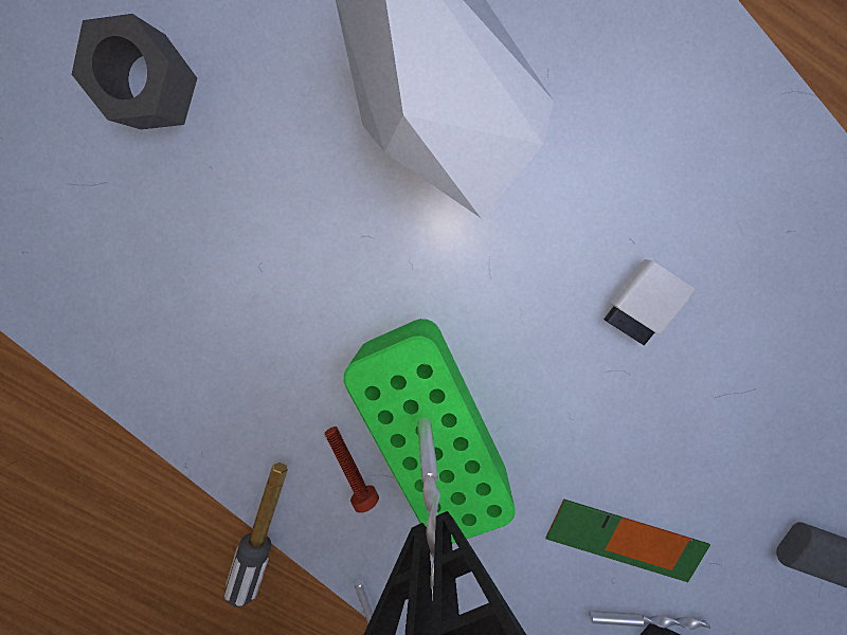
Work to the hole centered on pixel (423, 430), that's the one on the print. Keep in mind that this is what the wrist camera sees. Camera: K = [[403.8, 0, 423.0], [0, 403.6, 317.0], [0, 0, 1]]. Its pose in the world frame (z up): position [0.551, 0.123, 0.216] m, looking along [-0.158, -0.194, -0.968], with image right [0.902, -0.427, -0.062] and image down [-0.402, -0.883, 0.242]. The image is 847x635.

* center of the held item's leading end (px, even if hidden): x=424, y=422
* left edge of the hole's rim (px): x=415, y=429
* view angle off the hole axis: 30°
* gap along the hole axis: 9.7 mm
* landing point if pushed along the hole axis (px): x=425, y=412
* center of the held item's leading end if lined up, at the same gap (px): x=421, y=441

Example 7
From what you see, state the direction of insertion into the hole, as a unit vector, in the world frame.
[0.00, 0.00, -1.00]

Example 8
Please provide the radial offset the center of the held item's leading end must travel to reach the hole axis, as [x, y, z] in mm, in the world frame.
[-5.1, -8.3, 0.0]

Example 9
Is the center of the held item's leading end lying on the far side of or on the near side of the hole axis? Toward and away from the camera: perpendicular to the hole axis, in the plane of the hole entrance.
near side

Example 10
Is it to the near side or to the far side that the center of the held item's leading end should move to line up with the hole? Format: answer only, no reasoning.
far side

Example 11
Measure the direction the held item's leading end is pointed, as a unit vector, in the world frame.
[-0.01, 0.27, -0.96]

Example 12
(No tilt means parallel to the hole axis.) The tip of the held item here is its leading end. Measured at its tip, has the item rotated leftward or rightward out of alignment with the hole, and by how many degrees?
Leftward, 9°

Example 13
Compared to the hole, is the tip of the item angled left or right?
Left.

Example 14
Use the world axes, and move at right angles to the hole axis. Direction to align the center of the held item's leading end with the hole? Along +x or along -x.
-x

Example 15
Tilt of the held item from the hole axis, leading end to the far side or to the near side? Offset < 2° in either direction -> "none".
near side

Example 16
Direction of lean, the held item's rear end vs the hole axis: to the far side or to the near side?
far side
